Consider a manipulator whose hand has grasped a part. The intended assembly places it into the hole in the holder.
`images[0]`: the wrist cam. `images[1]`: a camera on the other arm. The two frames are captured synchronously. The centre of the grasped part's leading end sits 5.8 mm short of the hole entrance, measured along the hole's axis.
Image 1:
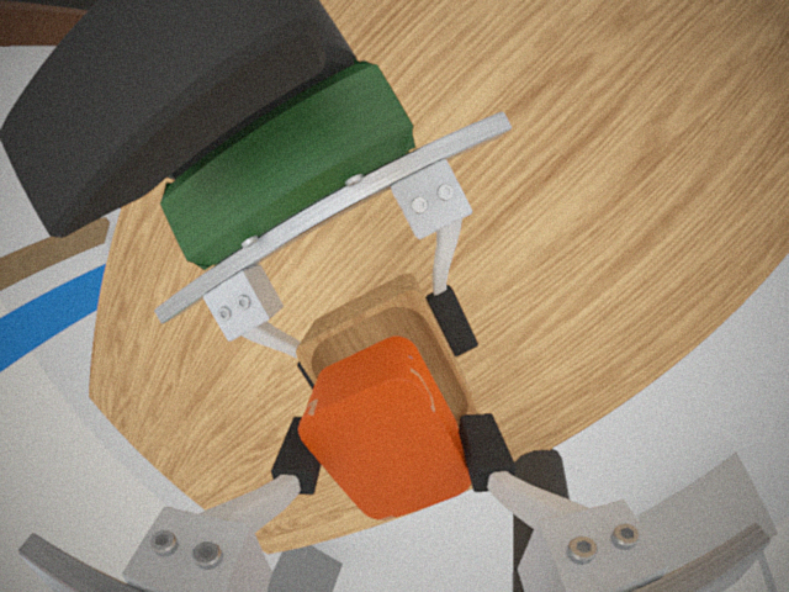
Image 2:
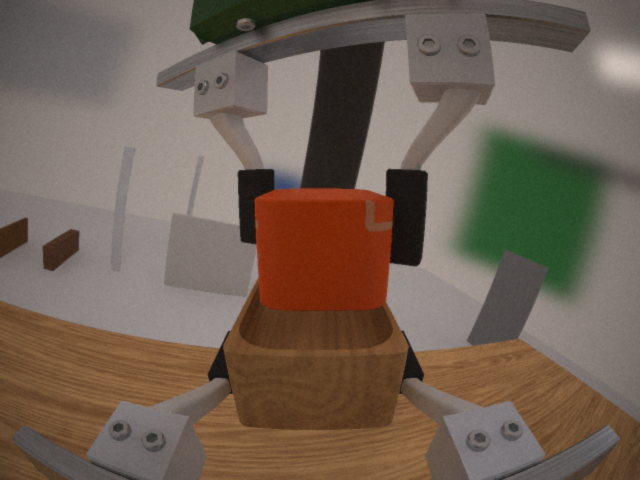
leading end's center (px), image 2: (322, 279)
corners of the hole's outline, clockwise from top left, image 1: (299, 352), (413, 294), (476, 418), (374, 461)
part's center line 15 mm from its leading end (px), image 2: (322, 221)
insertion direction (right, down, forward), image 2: [0.00, 0.97, 0.25]

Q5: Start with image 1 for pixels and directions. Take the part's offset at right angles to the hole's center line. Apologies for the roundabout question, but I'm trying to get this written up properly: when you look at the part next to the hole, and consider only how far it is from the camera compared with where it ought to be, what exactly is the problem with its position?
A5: It's too far from the camera

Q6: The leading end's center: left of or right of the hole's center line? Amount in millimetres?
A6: 0.7 mm left

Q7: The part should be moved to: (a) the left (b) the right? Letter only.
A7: b
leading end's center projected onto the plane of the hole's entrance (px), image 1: (389, 396)

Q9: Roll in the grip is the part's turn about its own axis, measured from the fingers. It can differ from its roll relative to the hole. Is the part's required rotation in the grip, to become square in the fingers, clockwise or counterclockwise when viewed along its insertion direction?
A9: Clockwise

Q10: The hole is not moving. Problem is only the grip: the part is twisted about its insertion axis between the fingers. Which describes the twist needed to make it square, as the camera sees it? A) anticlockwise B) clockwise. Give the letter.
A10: B
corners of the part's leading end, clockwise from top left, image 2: (277, 258), (364, 258), (391, 310), (255, 310)
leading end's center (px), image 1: (389, 407)
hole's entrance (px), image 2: (315, 302)
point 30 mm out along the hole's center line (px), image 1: (393, 460)
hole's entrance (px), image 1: (392, 389)
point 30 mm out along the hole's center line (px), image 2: (315, 184)
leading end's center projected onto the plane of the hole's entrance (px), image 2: (322, 299)

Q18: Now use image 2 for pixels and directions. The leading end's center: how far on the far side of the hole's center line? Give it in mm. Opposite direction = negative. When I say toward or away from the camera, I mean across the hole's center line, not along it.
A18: +1.7

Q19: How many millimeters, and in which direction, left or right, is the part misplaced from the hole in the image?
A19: 1.6 mm, right

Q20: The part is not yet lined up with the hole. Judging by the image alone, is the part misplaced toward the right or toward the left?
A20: Toward the right
